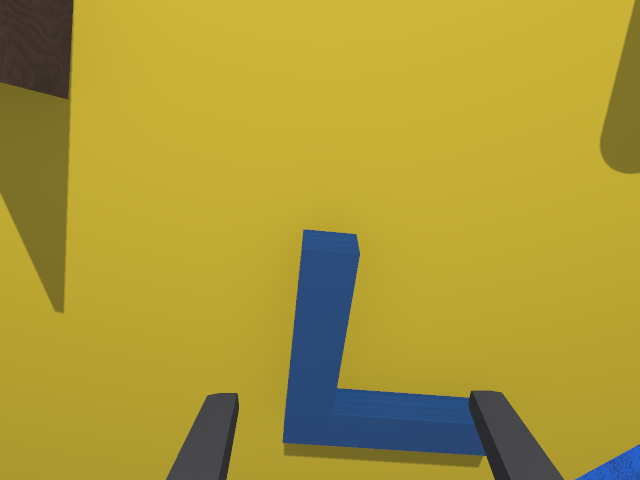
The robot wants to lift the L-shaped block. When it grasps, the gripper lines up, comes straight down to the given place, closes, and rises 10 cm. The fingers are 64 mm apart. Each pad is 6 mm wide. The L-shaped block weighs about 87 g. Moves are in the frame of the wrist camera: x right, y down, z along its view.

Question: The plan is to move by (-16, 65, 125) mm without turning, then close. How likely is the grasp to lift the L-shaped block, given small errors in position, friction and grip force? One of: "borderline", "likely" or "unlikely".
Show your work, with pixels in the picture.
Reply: Open fingertips: (251, 434) and (365, 433)
Their height above the table: 11 mm
Way in: a finger hits the L-shaped block at (377, 440).
Answer: unlikely
